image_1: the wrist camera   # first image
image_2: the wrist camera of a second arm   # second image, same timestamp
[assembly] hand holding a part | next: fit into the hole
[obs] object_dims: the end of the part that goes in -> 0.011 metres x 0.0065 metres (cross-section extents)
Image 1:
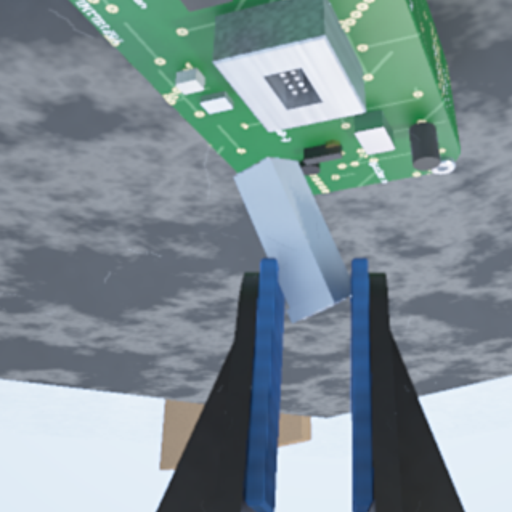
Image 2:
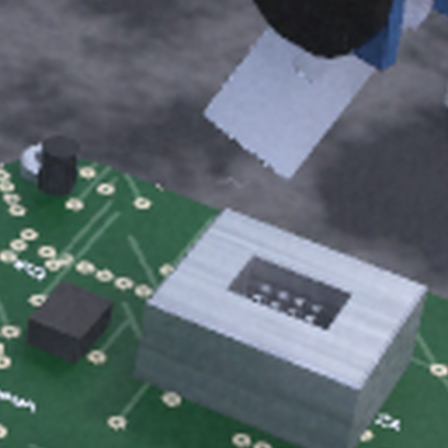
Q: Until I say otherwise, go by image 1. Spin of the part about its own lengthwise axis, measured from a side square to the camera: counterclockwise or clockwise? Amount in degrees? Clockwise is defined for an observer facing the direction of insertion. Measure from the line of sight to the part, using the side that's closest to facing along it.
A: counterclockwise, 21 deg
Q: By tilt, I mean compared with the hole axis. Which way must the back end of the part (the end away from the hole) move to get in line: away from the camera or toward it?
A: Toward it
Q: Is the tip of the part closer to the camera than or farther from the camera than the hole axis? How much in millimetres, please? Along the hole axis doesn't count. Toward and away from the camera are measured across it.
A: closer, 5 mm
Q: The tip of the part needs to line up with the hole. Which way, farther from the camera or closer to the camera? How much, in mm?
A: farther, 5 mm
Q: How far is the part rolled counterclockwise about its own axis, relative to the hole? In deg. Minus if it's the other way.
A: 7
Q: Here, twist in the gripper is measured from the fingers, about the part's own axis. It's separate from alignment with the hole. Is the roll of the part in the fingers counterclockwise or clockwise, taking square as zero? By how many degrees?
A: counterclockwise, 20 deg
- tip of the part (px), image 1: [266, 167]
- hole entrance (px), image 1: [293, 89]
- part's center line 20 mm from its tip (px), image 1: [318, 286]
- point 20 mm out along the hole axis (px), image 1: [295, 191]
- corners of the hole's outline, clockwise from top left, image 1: [262, 76], [301, 67], [323, 102], [286, 110]
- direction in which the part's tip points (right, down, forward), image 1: [-0.42, -0.87, 0.26]
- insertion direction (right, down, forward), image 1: [-0.05, -0.84, 0.55]
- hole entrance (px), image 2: [289, 292]
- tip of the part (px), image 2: [250, 139]
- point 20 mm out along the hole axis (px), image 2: [319, 136]
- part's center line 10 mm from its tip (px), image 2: [306, 66]
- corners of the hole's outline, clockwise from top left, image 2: [253, 254], [352, 294], [327, 330], [225, 289]
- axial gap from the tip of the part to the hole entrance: 18 mm
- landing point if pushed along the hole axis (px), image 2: [224, 281]
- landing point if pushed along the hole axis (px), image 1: [267, 72]
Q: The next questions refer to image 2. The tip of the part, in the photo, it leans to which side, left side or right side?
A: left
